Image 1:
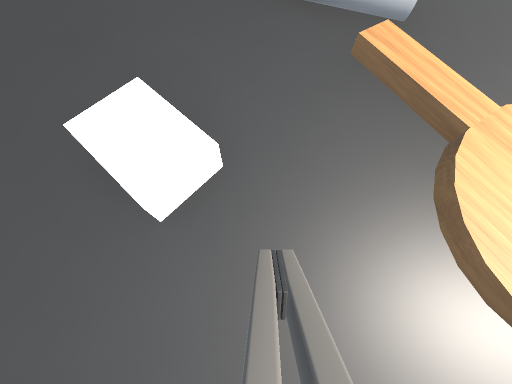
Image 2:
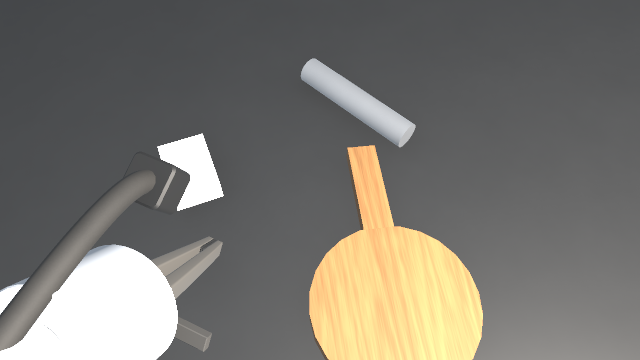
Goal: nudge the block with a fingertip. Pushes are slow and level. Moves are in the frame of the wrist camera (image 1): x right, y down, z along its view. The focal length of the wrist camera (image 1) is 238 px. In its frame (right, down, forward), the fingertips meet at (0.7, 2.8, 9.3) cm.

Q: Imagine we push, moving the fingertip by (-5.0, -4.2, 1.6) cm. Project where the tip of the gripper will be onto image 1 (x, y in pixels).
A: (164, 159)

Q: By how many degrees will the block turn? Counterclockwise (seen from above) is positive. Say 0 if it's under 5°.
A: 0

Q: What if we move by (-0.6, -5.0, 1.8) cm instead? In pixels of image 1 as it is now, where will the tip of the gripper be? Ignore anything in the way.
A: (258, 145)

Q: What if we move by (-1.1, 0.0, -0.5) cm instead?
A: (246, 267)

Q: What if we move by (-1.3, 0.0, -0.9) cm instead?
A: (240, 270)

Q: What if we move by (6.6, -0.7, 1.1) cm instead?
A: (424, 239)
